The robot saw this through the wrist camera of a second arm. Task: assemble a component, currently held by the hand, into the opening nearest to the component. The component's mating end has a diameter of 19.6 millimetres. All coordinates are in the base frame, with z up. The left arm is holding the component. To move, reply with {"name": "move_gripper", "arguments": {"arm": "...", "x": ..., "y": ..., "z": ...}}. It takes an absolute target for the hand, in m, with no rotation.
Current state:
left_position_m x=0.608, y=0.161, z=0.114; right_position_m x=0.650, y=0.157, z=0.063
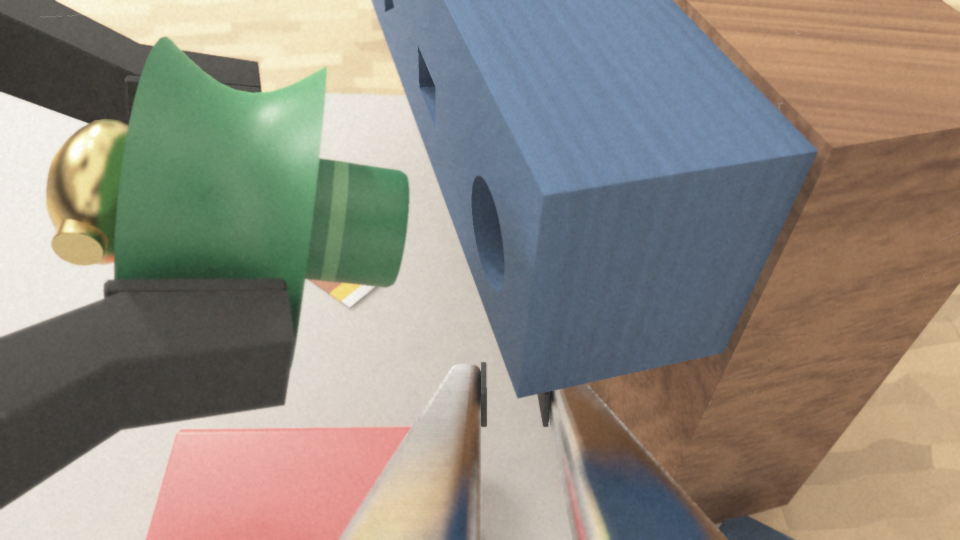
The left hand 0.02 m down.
{"name": "move_gripper", "arguments": {"arm": "left", "x": 0.608, "y": 0.161, "z": 0.094}}
